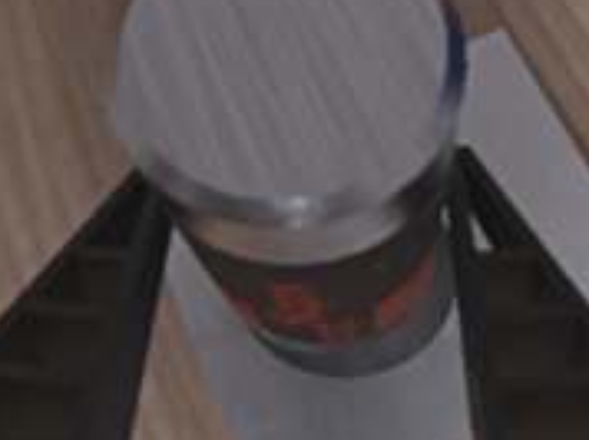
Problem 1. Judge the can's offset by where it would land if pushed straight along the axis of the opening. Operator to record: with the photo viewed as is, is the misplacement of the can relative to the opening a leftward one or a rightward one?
Leftward

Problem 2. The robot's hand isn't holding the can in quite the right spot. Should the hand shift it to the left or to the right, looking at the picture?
It should shift it to the right.

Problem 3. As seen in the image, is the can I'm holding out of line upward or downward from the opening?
upward

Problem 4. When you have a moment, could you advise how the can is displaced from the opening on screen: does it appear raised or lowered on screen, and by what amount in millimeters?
Raised, 1.4 mm

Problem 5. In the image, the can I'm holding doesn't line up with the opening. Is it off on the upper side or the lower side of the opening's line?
upper
